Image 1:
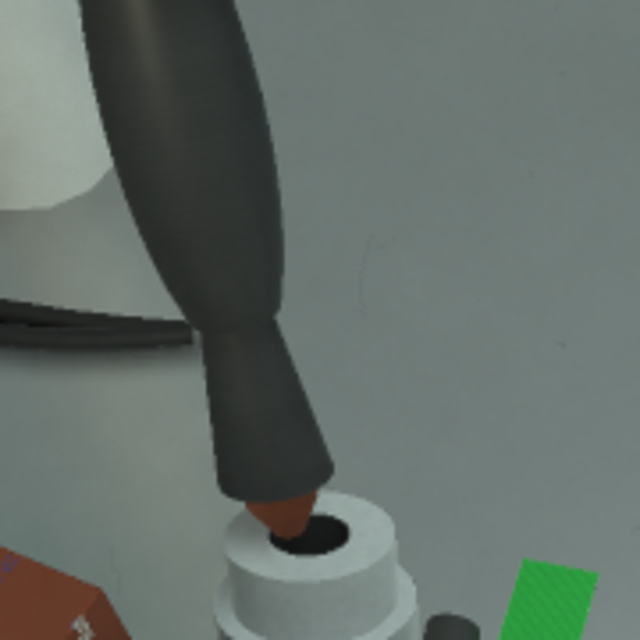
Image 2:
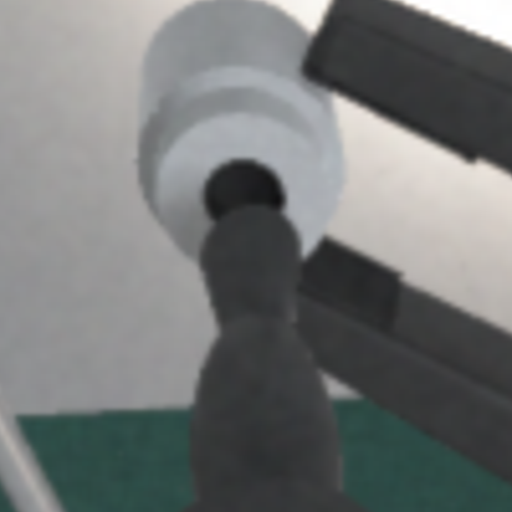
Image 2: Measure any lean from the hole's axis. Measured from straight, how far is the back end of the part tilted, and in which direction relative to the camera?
7.5°, away from the camera
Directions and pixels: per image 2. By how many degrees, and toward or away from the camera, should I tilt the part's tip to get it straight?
7.5 degrees, away from the camera.
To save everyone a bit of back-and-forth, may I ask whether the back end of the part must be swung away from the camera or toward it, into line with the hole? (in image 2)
Toward
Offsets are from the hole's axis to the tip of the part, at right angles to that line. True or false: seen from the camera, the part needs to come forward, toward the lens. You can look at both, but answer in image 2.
True
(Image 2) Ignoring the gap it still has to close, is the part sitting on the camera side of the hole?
No
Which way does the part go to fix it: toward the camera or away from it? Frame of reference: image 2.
Toward the camera, 2 mm.
